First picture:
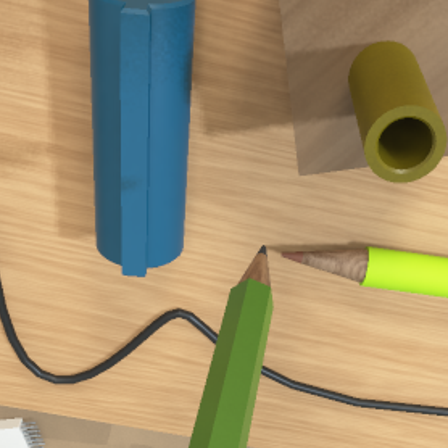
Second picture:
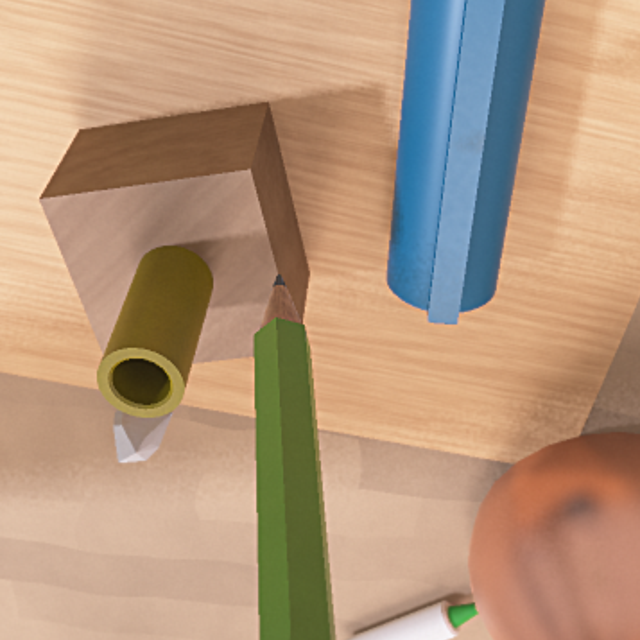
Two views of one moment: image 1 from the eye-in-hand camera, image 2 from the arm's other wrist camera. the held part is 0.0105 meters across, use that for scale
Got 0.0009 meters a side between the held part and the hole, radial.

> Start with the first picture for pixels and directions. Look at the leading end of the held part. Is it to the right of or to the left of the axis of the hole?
Left
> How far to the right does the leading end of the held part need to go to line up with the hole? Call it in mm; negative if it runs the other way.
35.9
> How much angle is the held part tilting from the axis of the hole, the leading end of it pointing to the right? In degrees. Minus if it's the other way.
7
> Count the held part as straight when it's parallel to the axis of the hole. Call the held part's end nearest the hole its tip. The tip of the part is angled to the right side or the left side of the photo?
It is angled to the right side.
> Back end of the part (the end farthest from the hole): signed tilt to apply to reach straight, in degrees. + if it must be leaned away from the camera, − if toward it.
2°
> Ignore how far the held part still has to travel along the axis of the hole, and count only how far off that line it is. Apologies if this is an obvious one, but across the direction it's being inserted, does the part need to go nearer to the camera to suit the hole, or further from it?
nearer
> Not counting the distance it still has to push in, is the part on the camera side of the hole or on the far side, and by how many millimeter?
On the far side, 19.2 mm.
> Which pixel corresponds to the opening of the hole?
(405, 145)
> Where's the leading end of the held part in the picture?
(263, 247)
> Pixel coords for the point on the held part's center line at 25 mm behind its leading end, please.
(250, 305)
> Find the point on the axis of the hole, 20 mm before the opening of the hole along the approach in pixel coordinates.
(419, 187)
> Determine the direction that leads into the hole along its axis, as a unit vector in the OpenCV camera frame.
[0.02, -0.66, 0.75]
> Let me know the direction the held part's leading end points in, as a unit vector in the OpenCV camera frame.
[0.14, -0.65, 0.74]
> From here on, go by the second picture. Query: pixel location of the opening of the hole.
(140, 383)
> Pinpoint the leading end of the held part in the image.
(279, 276)
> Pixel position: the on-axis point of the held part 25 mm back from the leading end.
(282, 351)
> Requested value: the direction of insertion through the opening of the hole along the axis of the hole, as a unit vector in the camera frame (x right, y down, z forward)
[0.02, -0.66, 0.75]
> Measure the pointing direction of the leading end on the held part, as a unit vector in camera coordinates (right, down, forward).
[-0.11, -0.66, 0.74]
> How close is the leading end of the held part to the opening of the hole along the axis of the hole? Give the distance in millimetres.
0.2 mm
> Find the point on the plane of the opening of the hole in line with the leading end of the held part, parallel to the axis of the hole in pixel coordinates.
(279, 276)
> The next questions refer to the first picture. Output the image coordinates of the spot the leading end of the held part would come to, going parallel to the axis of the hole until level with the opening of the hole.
(263, 246)
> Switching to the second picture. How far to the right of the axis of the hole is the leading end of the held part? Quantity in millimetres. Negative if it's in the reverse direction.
20.8
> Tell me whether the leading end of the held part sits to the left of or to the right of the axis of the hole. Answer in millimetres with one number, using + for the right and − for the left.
20.8
